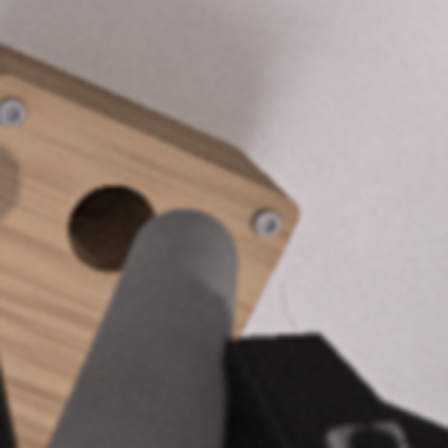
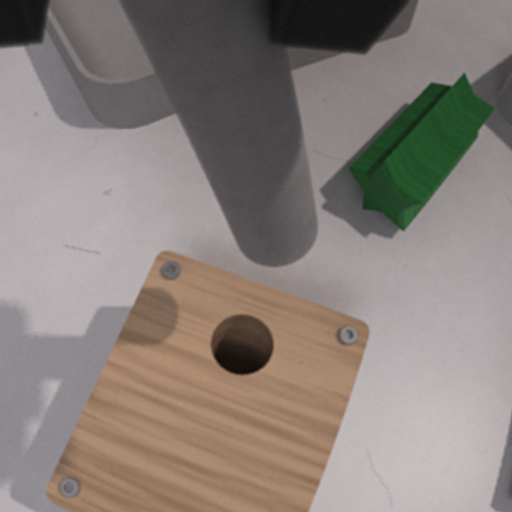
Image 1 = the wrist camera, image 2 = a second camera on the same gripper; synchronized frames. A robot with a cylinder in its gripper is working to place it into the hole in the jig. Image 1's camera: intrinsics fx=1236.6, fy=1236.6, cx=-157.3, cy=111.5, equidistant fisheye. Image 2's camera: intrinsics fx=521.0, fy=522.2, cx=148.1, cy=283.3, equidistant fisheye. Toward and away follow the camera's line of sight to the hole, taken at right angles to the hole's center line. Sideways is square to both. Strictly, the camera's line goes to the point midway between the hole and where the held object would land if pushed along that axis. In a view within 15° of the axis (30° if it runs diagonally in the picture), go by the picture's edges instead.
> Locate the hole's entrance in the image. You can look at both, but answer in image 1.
(112, 229)
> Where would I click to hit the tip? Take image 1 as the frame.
(185, 258)
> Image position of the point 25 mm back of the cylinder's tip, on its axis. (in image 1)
(171, 314)
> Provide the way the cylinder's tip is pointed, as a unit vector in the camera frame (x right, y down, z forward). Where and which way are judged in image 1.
[0.33, -0.15, 0.93]
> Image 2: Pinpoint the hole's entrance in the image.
(242, 344)
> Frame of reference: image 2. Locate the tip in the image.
(277, 233)
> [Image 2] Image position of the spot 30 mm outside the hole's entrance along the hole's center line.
(251, 301)
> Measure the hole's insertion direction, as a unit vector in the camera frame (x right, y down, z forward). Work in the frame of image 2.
[0.11, 0.39, 0.92]
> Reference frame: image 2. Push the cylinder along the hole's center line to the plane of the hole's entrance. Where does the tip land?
(258, 313)
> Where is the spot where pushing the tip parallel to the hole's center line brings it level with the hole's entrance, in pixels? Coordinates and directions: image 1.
(140, 184)
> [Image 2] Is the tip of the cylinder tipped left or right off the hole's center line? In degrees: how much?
14° right
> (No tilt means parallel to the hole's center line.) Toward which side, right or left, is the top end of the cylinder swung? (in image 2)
left
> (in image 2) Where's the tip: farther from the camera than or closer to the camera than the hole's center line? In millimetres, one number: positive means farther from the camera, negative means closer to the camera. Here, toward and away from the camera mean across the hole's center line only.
9
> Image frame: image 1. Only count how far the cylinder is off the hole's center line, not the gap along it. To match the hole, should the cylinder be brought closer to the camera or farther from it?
Farther
